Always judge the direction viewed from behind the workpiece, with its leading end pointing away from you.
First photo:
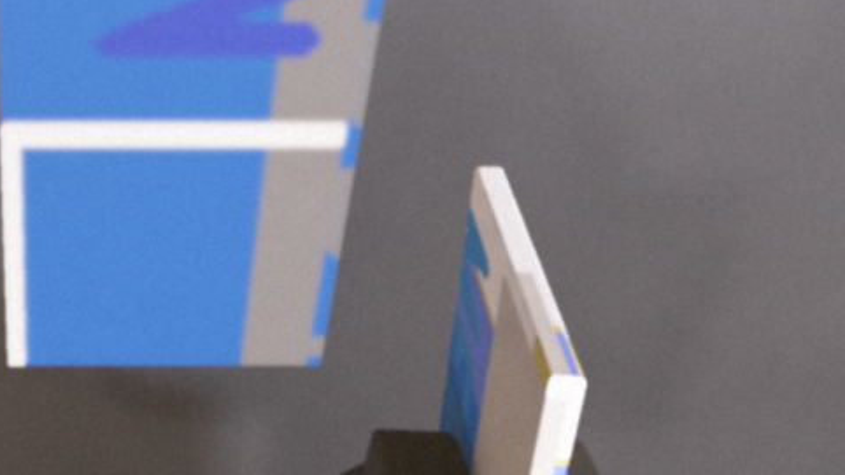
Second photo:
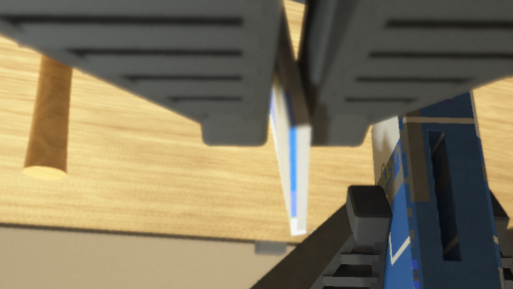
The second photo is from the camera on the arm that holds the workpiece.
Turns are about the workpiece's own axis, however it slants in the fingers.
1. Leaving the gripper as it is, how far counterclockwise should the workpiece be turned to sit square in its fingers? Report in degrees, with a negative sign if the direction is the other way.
-8

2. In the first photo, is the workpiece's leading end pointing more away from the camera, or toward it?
Toward
